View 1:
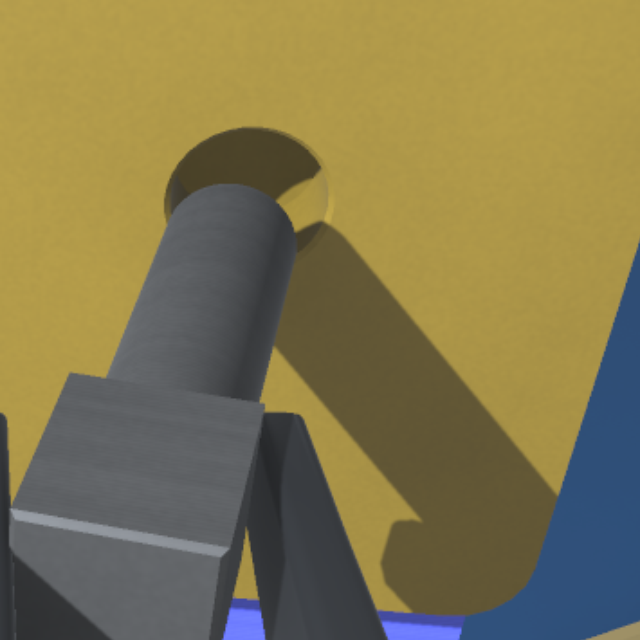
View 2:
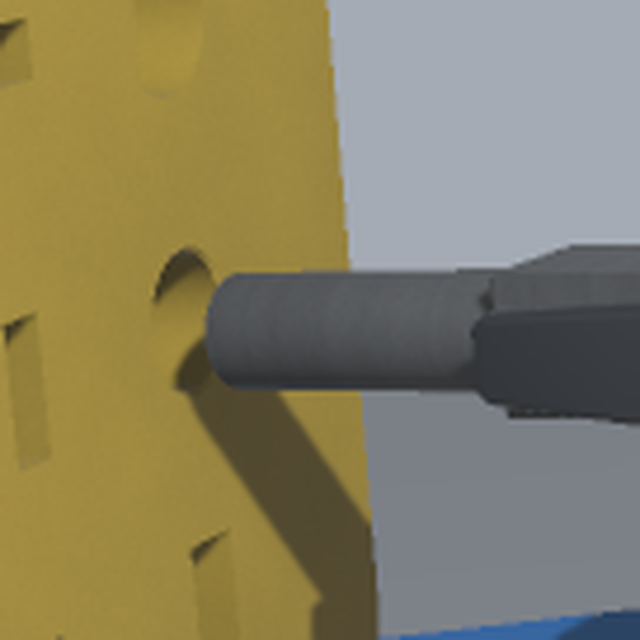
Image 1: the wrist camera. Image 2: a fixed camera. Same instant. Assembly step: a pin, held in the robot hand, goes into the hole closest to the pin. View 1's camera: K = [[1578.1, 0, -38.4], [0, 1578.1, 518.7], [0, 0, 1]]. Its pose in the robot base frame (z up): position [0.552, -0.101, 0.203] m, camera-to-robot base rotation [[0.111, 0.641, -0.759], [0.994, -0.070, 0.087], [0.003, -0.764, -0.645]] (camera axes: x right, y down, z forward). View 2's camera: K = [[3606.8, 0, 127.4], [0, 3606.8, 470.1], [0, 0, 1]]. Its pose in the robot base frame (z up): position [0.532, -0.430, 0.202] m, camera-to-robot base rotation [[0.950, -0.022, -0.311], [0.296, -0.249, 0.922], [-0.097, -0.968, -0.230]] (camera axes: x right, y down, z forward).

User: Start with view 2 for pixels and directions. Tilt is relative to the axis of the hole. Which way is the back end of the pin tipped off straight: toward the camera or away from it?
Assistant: The back end is tipped toward the camera.

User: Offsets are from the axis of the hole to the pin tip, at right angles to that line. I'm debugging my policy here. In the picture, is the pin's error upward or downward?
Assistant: Downward

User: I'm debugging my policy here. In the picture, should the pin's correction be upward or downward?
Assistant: Upward

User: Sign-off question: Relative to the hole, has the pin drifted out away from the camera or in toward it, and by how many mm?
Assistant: In toward the camera, 1.7 mm

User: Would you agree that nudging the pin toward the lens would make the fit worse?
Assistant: Yes

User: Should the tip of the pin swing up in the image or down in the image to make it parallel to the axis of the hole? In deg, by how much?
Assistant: up, 1°

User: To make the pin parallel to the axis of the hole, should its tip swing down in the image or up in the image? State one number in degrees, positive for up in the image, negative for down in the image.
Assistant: +1
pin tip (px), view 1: (229, 245)
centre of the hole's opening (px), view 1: (248, 204)
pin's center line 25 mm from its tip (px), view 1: (187, 377)
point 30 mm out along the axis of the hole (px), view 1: (253, 376)
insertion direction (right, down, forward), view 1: [0.12, -0.64, 0.76]
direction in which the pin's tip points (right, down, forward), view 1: [0.27, -0.58, 0.77]
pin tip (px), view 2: (241, 331)
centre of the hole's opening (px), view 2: (190, 322)
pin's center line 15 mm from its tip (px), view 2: (351, 331)
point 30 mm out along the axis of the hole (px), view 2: (434, 327)
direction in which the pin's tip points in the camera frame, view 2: [-0.76, -0.02, 0.65]
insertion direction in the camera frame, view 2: [-0.85, -0.04, 0.52]
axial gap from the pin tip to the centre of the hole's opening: 7.5 mm
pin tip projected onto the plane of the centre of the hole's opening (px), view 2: (182, 330)
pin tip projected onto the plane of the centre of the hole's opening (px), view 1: (229, 207)
